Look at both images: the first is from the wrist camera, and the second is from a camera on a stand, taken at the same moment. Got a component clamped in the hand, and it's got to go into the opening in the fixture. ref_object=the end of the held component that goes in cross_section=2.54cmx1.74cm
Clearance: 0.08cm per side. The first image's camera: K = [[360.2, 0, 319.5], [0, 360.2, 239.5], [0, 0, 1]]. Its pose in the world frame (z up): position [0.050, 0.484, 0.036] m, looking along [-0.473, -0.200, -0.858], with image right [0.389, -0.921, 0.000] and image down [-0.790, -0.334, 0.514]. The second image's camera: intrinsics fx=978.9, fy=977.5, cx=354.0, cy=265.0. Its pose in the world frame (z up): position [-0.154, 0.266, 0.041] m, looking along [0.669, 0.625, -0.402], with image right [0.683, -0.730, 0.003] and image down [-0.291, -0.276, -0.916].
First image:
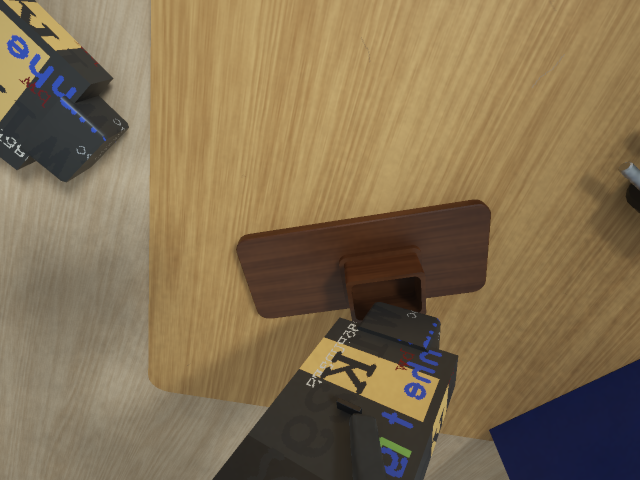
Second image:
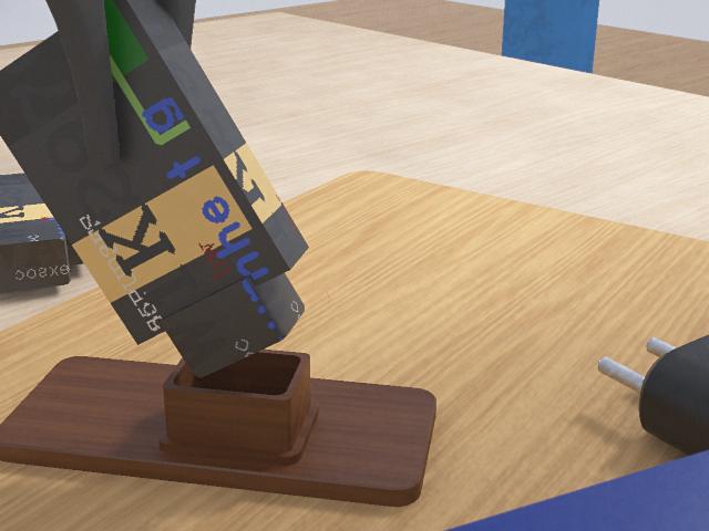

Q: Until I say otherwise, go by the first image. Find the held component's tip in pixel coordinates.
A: x=406, y=326
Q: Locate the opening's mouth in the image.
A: x=387, y=299
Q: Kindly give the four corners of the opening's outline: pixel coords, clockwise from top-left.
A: x=350, y=285, x=420, y=275, x=422, y=312, x=356, y=321
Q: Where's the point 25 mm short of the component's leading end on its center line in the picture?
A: x=380, y=374
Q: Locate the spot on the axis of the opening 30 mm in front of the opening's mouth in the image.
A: x=401, y=359
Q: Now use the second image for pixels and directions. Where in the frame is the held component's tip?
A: x=252, y=343
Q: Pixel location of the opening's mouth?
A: x=238, y=370
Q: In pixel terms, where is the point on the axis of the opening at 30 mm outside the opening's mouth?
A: x=232, y=253
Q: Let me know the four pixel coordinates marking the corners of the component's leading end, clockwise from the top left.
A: x=223, y=347, x=306, y=309, x=284, y=339, x=197, y=379
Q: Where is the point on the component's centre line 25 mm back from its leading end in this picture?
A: x=193, y=250
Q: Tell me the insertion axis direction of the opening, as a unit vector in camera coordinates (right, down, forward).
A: [0.00, 0.92, 0.40]
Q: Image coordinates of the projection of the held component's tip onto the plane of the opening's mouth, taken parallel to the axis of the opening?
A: x=254, y=383
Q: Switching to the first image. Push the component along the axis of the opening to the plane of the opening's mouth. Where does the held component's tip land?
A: x=401, y=307
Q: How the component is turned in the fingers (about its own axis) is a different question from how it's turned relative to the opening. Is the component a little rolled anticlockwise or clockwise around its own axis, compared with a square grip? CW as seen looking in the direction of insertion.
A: anticlockwise
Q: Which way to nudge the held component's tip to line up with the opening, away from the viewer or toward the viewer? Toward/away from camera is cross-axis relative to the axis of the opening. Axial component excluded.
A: toward
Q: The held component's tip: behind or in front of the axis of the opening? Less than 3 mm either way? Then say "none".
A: behind
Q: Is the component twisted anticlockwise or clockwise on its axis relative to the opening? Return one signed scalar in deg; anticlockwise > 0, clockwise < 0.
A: -3
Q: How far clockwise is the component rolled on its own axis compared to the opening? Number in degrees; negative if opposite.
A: +3
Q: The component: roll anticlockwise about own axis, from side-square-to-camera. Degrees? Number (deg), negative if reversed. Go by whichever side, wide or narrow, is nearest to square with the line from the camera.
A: +20
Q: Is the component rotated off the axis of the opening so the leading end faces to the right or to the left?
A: right
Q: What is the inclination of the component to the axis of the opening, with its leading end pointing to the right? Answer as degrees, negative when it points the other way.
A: +30
